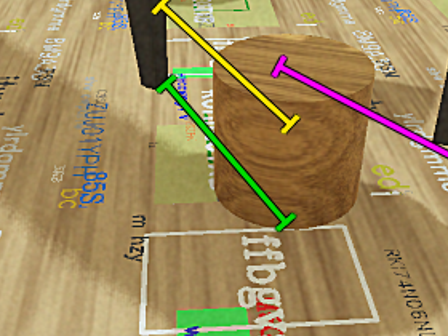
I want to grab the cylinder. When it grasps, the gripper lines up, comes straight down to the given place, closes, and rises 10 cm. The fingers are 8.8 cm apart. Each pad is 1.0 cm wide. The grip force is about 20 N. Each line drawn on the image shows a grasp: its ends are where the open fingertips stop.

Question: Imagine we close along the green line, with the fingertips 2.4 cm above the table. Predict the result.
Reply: A finger catches its edge, and pushes it aside.
